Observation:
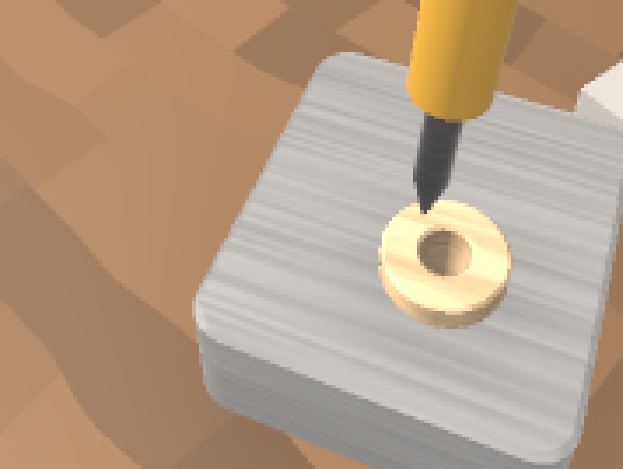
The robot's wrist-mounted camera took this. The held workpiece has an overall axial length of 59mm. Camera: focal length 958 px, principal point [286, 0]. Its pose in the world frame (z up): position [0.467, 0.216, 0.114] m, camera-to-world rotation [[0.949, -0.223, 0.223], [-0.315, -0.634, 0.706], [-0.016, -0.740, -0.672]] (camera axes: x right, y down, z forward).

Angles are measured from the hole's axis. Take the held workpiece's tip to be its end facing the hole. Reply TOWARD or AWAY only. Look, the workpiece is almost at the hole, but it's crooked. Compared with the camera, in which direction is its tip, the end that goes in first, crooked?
TOWARD

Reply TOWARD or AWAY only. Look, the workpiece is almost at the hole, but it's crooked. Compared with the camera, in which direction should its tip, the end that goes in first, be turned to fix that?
AWAY

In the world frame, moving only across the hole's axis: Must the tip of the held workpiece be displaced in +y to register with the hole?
no

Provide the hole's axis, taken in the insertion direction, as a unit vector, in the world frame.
[0.00, 0.00, -1.00]

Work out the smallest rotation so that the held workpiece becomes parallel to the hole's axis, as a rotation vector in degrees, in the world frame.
[2, -4, 0]

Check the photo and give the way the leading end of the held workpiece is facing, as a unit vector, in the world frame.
[-0.08, -0.03, -1.00]
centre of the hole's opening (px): [446, 251]
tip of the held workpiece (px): [423, 212]
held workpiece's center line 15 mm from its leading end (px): [444, 118]
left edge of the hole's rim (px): [419, 245]
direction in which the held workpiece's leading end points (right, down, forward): [-0.05, 0.78, 0.63]
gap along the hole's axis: 4.7 mm
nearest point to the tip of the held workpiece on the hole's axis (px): [450, 227]
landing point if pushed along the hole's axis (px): [420, 237]
